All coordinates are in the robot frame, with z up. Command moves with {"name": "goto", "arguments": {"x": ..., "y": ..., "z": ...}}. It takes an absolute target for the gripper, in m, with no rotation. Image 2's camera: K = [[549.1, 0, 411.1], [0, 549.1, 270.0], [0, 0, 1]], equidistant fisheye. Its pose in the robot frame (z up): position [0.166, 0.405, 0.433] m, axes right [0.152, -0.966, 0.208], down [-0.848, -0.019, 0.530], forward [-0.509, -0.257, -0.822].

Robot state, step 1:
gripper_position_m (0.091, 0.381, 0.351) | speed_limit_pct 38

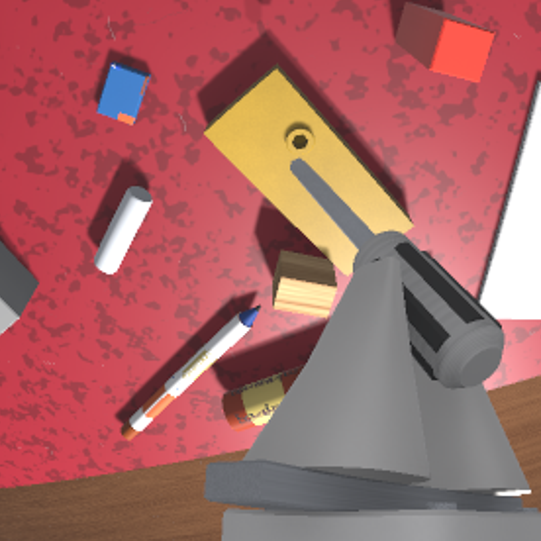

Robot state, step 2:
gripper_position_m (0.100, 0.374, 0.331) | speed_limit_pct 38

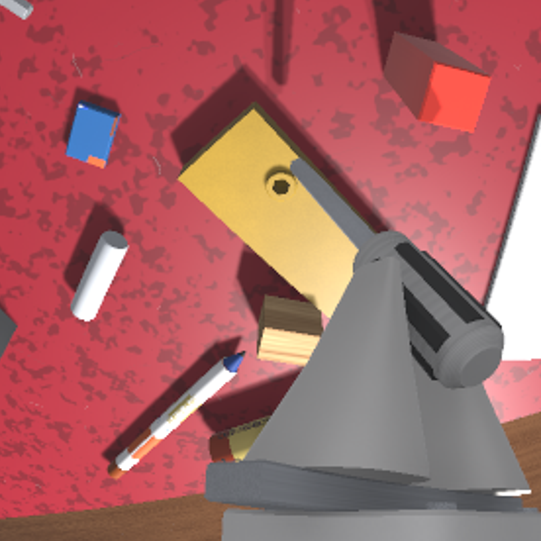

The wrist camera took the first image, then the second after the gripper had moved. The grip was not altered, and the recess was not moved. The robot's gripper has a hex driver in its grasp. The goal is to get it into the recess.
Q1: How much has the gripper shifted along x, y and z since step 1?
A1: (0.009, -0.007, -0.020)
